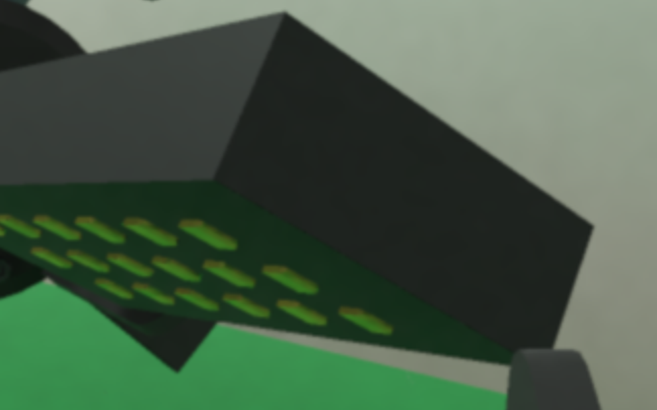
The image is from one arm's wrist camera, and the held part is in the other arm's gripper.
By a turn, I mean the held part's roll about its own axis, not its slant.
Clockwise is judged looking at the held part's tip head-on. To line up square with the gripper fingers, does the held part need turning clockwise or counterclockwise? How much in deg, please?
clockwise, 12°
